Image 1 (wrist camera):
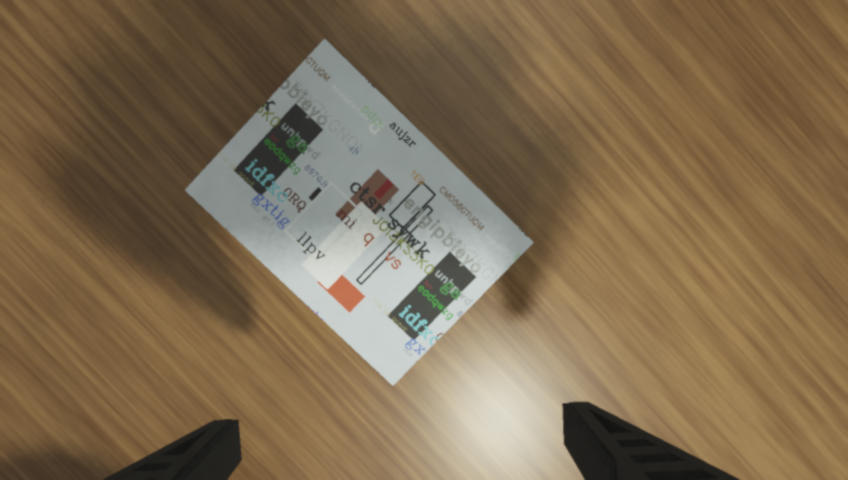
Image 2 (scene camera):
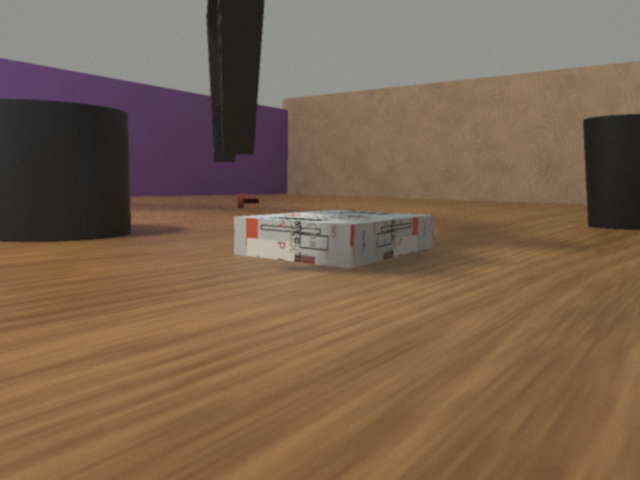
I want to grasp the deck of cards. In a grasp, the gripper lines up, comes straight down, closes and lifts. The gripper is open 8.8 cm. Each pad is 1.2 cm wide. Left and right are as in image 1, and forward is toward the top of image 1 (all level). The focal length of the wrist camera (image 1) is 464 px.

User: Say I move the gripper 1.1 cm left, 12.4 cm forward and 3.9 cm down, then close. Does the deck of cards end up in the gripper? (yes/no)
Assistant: no

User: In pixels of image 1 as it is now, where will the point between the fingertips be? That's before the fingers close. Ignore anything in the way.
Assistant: (373, 23)

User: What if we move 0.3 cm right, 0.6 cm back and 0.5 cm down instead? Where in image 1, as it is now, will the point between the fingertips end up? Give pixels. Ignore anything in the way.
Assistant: (411, 443)
